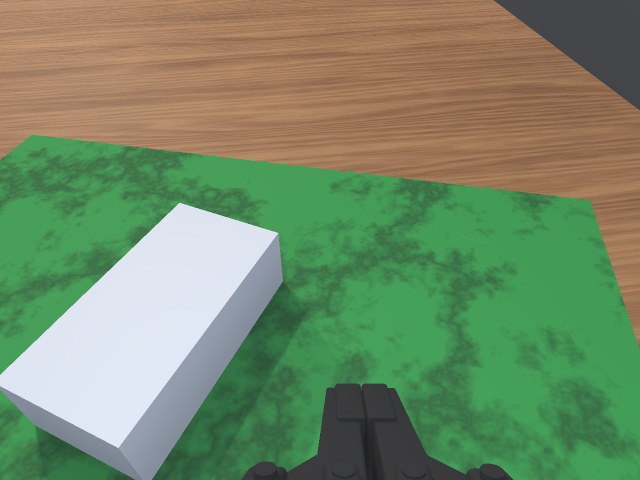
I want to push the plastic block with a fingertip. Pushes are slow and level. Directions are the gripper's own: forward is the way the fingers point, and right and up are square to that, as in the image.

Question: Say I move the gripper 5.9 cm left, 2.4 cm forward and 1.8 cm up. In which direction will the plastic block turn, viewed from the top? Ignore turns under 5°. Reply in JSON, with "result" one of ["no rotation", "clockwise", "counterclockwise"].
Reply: {"result": "no rotation"}
